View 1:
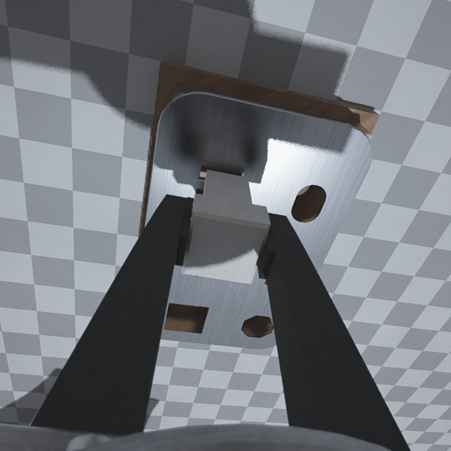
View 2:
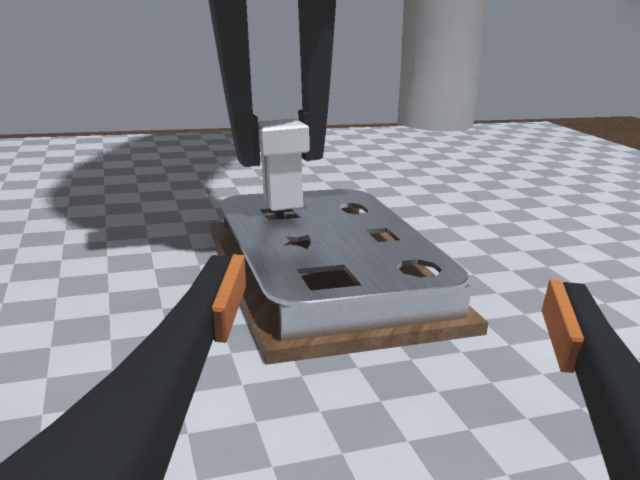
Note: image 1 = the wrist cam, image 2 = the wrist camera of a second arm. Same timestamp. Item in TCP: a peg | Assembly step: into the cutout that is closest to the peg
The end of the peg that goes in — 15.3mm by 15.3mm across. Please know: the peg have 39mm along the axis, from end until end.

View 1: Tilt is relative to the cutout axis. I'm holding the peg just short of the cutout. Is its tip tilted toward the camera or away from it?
Away from the camera.
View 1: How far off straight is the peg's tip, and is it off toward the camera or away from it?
3°, away from the camera
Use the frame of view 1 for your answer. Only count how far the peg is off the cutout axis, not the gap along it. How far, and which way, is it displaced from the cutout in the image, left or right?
2.0 mm right
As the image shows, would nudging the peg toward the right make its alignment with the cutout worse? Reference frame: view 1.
Yes
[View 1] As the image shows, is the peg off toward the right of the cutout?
Yes
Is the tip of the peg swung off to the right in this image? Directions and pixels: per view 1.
Yes.
